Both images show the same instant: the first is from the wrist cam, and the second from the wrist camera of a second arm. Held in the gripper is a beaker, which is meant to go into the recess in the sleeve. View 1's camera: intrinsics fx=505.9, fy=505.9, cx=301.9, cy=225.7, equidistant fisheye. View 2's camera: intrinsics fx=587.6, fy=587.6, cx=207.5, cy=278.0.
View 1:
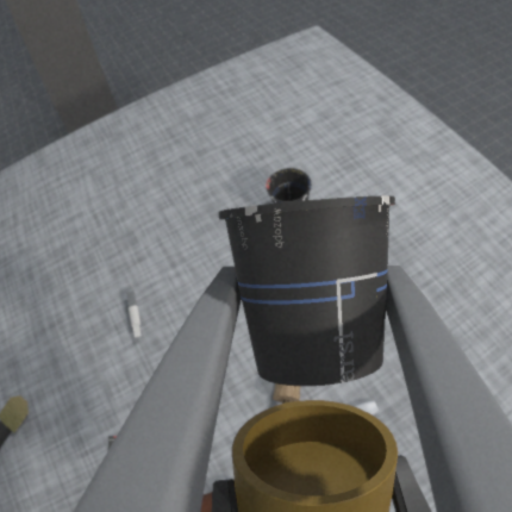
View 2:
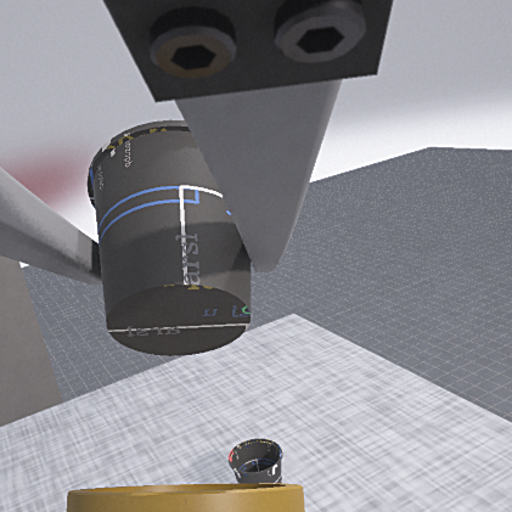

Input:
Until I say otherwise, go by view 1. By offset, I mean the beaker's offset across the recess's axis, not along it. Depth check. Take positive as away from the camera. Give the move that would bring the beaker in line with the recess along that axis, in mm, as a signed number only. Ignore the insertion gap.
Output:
+9.3

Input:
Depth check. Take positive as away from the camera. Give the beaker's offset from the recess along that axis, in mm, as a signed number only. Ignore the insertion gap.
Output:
-9.3

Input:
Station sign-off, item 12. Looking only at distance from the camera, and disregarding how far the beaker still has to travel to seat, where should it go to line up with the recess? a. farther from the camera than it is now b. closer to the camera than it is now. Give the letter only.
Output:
a

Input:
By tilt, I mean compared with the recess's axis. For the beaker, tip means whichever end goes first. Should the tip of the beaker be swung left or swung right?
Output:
It should be swung left.

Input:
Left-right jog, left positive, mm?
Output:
1.0 mm

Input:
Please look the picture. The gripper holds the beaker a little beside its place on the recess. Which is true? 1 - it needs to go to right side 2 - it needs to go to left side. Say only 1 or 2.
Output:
2

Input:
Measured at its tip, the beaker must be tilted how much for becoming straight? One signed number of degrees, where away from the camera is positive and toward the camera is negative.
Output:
+15°

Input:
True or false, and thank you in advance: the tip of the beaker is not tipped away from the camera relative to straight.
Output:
True

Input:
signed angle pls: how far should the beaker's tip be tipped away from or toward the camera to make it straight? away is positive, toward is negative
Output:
+15°
